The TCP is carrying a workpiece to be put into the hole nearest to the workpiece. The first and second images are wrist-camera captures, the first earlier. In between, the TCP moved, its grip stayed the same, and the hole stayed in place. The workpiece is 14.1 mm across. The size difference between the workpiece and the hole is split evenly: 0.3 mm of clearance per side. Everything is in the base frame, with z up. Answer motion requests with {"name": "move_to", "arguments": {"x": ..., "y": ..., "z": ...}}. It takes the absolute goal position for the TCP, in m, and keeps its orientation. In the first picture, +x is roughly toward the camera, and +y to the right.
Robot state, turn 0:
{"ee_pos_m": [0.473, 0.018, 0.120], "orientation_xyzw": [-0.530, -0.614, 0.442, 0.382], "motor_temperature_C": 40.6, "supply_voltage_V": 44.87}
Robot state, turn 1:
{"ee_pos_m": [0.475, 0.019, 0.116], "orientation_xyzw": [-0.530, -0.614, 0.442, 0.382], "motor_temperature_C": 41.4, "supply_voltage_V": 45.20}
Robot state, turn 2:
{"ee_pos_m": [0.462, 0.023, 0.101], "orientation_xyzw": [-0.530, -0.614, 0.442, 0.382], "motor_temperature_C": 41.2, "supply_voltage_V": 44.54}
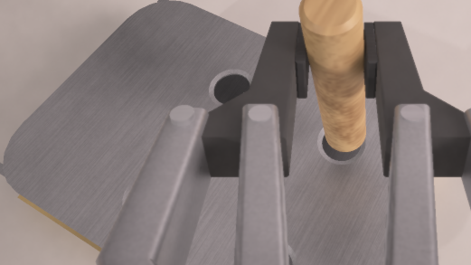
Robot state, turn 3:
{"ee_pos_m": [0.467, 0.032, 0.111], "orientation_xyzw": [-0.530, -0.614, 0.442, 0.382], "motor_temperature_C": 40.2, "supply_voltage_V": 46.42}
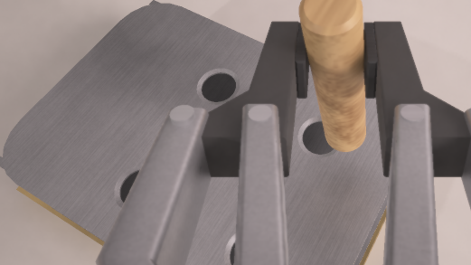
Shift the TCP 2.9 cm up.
{"name": "move_to", "arguments": {"x": 0.467, "y": 0.032, "z": 0.140}}
